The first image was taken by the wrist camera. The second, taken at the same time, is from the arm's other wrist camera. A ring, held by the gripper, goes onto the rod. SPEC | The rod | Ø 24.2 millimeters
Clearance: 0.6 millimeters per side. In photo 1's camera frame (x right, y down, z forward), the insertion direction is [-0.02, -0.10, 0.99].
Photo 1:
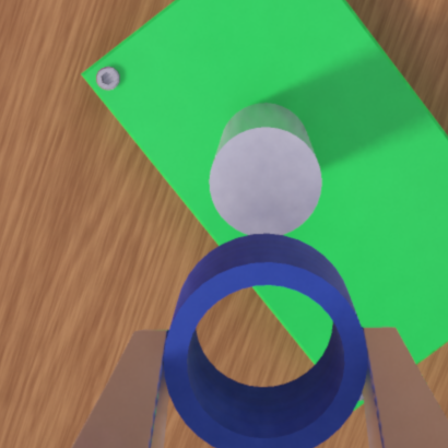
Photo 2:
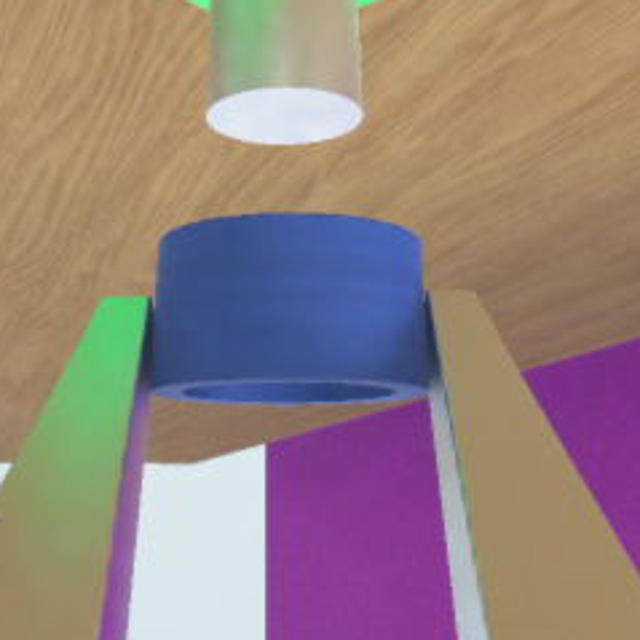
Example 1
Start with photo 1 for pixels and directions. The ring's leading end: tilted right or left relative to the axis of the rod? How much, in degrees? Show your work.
Leading end at (264,320)
10 mm back along its center line: (265,343)
If it were straight, that would be at (264,345)
The difference has a component of 0.7 px right
At about 5.85 px/mm, that's 0.7 / 5.85 = 0.1 mm
Its rear end leans asin(0.1 / 10) = 1° that way, so its leading end points left
So: Left, 1°
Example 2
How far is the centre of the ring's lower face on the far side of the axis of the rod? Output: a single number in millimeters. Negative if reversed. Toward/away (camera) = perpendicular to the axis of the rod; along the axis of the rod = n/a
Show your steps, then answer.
Photo 1: leading end at (264,320), rod at (265,182)
Photo 2: leading end at (289,244), rod at (284,117)
Let g be the gap along the axis, d the offset away from photo 1's camera, and s the offset to the right in photo 1
s ≈ -0.6 mm
In photo 1 it looks 25.1 mm out along the axis: 0.23 g + 0.97 d + 0.01 s = 25.1
In photo 2 it looks 15.7 mm out along the axis: 0.93 g - 0.36 d = 15.7
Solving: g = 24.6 mm, d = 20.0 mm
So: 20.0
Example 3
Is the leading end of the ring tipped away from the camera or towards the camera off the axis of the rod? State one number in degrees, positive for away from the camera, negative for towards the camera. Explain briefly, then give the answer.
If it were straight, the ring would be seen about 24° from end-on
It's seen about 22° from end-on
Its rear end leans 24 - 22 = 2° towards the camera, so its leading end points away from the camera
So: 2
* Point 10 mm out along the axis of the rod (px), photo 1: (265,194)
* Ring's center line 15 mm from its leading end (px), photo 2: (289,372)
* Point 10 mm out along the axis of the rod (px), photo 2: (285,181)
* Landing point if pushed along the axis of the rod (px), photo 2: (287,65)
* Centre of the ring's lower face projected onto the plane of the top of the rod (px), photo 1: (263,272)
